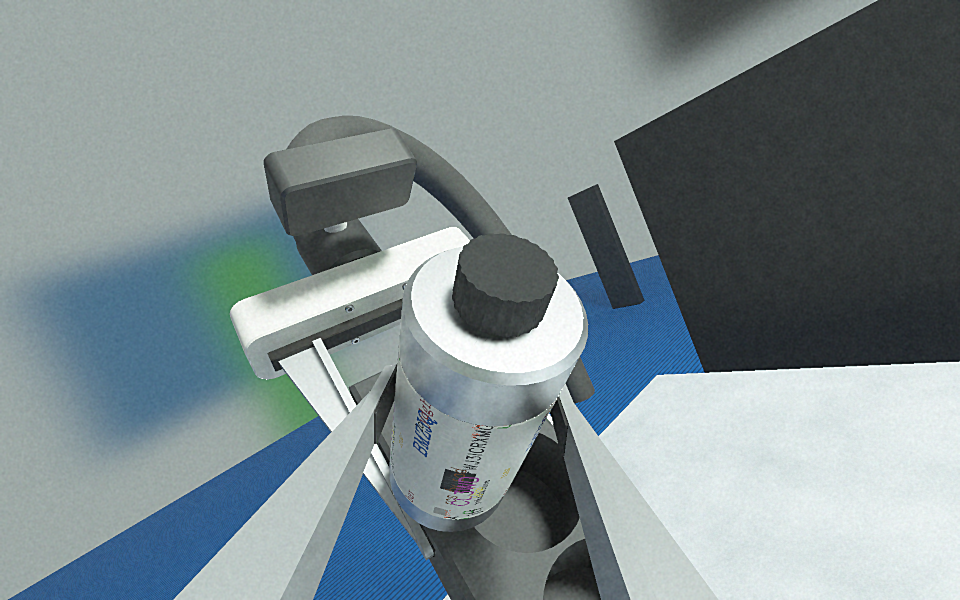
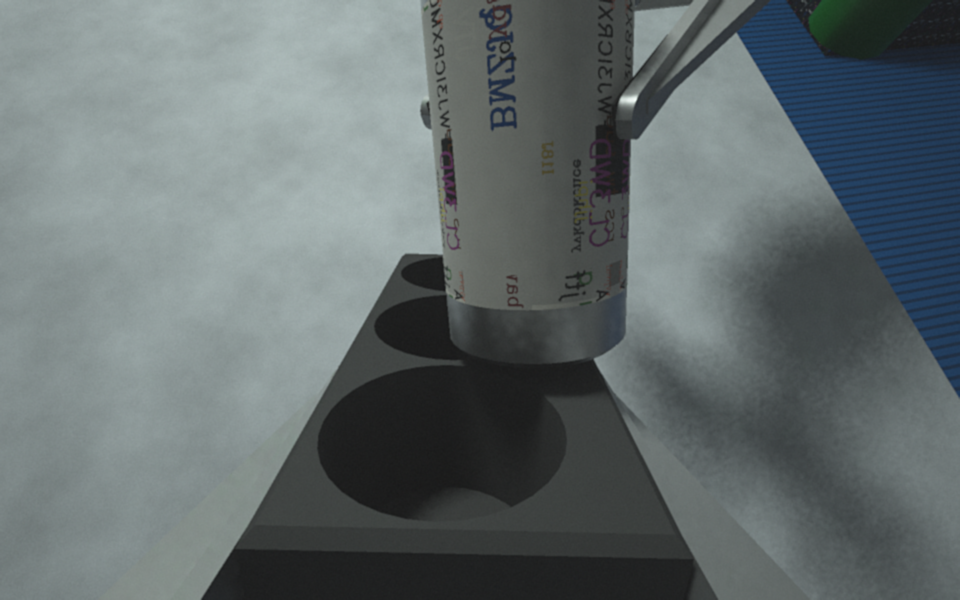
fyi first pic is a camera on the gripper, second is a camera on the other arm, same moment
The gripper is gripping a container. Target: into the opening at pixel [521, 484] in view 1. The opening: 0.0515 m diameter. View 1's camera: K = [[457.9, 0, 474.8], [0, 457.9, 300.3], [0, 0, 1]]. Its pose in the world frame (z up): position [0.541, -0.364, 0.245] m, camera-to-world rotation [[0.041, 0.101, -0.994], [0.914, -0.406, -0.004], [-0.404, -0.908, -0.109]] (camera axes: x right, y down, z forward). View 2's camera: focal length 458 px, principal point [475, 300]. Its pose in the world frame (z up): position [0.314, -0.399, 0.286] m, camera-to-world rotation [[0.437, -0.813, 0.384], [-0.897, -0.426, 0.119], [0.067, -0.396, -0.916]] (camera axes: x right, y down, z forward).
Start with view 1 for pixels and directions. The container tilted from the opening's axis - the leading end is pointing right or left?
Left
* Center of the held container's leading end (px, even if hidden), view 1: [448, 470]
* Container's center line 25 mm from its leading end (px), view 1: [457, 441]
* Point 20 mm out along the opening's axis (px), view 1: [527, 462]
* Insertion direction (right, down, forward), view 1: [-0.05, 0.70, 0.71]
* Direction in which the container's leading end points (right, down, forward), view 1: [-0.17, 0.69, 0.70]
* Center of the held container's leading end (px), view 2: [535, 334]
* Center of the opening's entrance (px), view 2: [455, 322]
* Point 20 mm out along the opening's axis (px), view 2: [456, 262]
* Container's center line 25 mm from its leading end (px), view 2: [532, 246]
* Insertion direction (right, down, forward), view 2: [-0.03, 0.93, 0.36]
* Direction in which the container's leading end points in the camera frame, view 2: [0.07, 0.96, 0.29]
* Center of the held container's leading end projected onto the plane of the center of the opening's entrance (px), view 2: [534, 351]
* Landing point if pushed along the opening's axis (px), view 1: [448, 476]
